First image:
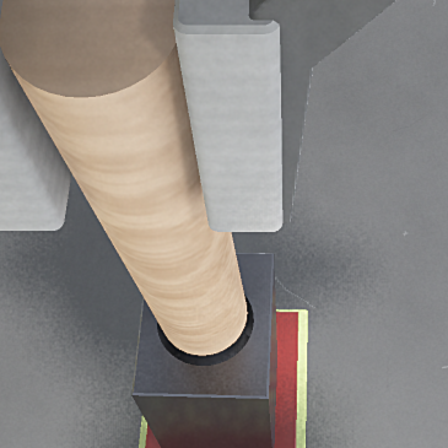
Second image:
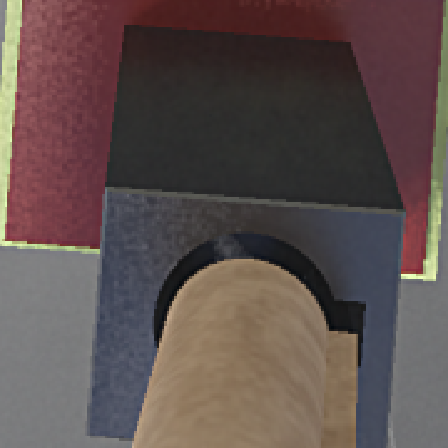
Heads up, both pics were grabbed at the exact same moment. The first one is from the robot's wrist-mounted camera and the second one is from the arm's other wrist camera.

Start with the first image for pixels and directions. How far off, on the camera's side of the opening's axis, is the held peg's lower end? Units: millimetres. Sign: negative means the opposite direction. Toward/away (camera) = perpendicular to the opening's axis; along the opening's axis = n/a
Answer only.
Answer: 0.0
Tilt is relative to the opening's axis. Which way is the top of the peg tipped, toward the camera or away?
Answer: toward
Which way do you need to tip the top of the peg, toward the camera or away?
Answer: away
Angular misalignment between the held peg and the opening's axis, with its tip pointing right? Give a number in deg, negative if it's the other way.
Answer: 3
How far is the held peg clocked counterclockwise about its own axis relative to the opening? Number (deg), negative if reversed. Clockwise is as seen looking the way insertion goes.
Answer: 1
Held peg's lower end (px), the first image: (203, 313)
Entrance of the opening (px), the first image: (205, 320)
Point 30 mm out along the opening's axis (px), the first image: (188, 248)
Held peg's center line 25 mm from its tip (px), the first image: (186, 267)
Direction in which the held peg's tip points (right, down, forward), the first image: [0.04, 0.31, 0.95]
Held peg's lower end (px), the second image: (246, 342)
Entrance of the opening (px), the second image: (245, 325)
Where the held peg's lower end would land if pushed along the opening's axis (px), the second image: (245, 325)
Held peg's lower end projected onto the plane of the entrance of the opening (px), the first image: (205, 320)
